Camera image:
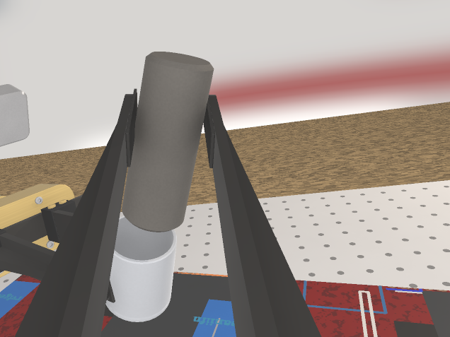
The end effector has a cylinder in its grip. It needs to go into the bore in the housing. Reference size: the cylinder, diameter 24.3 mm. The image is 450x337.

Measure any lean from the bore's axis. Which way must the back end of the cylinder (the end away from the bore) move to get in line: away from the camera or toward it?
Toward it

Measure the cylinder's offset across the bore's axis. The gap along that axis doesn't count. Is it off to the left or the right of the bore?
right

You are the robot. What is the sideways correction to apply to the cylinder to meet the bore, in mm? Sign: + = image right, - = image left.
-3.8 mm

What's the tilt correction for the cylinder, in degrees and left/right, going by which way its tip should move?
5° right

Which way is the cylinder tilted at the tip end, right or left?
Left

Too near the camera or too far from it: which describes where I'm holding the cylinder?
Too far from it.

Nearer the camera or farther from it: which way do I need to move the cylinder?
Nearer the camera.
